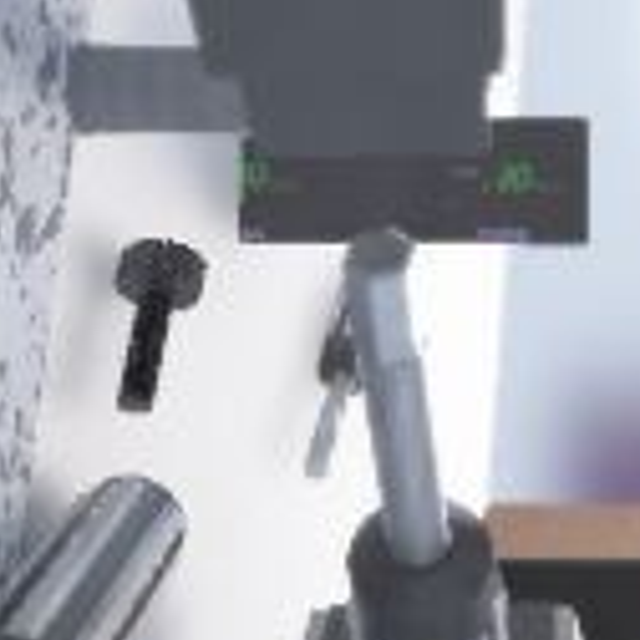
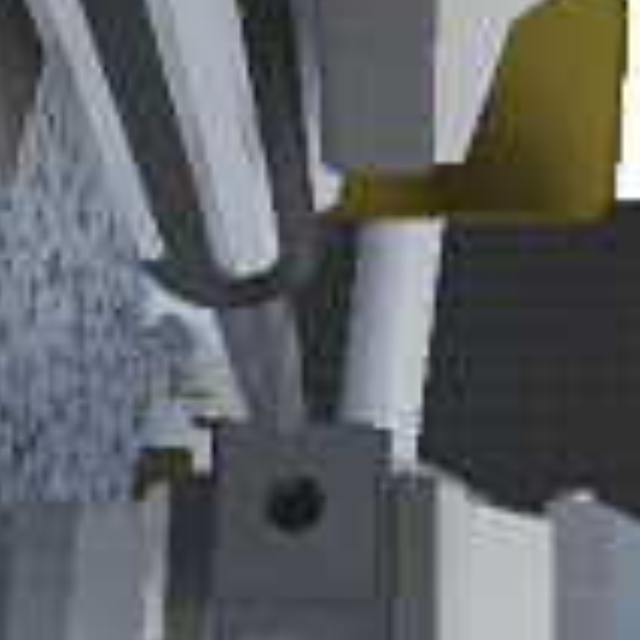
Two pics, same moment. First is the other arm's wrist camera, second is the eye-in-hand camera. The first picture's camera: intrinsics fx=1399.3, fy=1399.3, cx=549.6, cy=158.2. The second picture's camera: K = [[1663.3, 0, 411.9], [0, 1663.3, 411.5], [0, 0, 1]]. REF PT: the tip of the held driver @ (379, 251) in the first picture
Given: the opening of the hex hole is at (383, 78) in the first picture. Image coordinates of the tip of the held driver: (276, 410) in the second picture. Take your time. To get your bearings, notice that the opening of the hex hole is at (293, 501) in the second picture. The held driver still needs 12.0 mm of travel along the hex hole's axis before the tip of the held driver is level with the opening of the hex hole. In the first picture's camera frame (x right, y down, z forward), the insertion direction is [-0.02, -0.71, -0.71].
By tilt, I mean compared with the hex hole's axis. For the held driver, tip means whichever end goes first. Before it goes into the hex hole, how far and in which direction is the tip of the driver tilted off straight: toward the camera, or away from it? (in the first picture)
1.9° away from the camera

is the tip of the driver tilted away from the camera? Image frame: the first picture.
yes

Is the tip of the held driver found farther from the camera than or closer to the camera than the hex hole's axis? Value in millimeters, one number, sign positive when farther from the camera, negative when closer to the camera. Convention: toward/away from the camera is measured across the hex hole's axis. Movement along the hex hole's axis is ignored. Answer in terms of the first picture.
-5.4

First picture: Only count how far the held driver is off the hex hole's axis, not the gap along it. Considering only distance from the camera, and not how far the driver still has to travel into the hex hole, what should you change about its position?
Move it farther from the camera

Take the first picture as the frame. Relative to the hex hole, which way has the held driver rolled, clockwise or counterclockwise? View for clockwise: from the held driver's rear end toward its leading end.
Counterclockwise

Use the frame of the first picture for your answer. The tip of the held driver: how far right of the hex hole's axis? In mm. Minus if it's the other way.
-2.0

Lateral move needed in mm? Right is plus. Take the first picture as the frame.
2.0 mm
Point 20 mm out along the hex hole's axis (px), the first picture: (407, 263)
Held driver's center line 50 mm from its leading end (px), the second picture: (217, 156)
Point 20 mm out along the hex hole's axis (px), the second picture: (280, 447)
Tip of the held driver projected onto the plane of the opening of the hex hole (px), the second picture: (285, 444)
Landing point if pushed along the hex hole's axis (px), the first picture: (361, 133)
